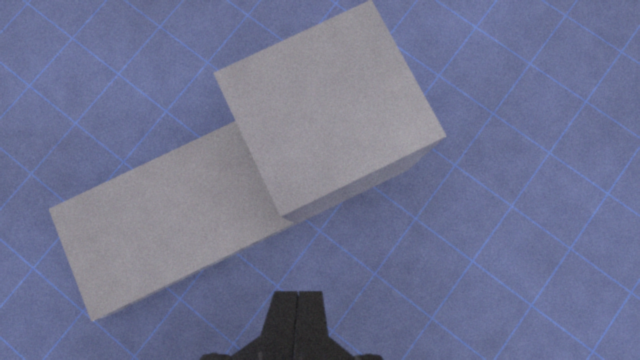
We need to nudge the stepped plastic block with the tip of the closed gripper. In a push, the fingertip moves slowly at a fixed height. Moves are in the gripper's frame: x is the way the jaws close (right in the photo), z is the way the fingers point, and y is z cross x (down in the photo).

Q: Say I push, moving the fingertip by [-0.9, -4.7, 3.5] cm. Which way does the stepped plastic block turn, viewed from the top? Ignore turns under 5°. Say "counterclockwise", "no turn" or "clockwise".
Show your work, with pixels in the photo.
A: The push goes from [298, 304] to [274, 132].
In the photo, it goes mostly up.
The center of mass is at [282, 155]. Projected to the push's height, it's at [276, 144].
The push's line passes through the center of mass.
Pushing up, through the center of mass, slides it with almost no turn.
Answer: no turn
